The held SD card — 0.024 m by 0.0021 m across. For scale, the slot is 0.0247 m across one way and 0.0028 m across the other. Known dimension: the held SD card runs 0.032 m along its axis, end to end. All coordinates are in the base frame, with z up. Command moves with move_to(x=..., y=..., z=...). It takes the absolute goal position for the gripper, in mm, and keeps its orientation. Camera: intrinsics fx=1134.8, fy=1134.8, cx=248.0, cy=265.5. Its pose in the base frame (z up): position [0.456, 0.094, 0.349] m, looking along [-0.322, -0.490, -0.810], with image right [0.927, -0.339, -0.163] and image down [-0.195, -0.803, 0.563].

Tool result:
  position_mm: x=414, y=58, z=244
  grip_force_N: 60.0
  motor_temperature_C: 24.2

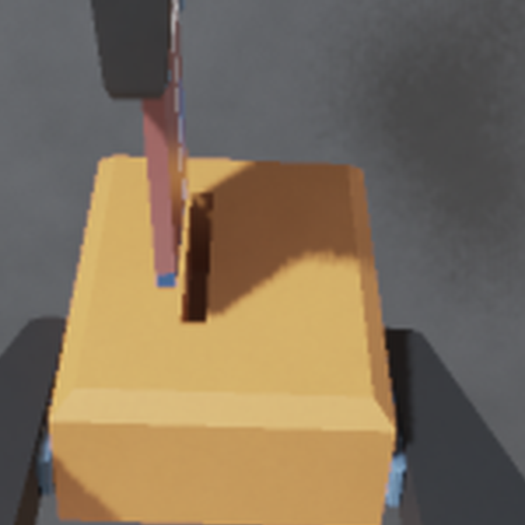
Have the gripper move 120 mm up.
move_to(x=414, y=58, z=364)
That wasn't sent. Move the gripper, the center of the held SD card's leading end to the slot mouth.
move_to(x=414, y=53, z=241)
